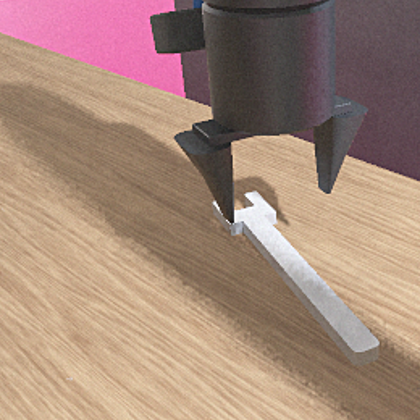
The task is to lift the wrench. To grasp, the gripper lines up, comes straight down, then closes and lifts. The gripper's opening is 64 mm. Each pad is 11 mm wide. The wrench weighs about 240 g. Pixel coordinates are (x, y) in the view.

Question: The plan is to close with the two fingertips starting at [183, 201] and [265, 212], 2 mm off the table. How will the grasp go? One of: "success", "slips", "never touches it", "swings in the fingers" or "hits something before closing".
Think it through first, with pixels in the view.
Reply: Way in: a finger hits the wrench at [267, 203].
Answer: hits something before closing
